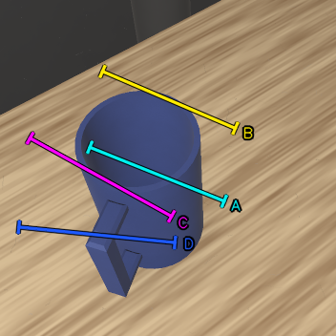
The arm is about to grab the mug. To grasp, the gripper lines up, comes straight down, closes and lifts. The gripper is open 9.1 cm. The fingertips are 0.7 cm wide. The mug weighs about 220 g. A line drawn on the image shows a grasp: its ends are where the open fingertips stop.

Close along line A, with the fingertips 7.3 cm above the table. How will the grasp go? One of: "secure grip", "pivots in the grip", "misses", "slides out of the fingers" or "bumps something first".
secure grip
